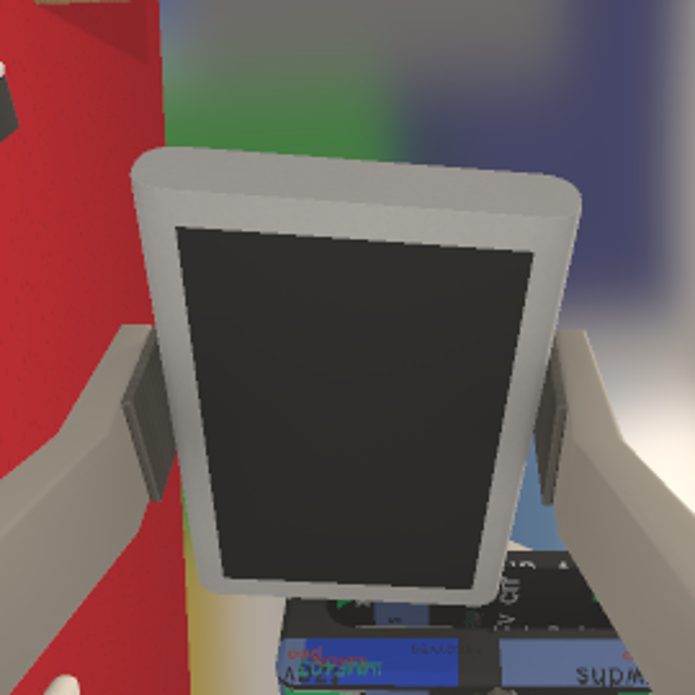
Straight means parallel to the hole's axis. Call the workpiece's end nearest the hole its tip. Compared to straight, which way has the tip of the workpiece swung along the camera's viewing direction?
Away from the camera

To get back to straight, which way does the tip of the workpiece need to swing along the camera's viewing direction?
Toward the camera

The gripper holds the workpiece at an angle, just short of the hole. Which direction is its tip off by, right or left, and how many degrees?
Left, 3.7 degrees

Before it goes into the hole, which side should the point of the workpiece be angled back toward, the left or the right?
It should be angled back toward the right.

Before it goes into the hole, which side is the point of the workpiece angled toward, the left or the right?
It's angled toward the left.

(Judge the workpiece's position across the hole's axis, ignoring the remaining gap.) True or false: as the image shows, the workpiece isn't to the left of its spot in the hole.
False

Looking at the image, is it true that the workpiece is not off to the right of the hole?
Yes

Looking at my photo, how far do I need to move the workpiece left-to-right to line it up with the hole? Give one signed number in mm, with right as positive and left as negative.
+25 mm
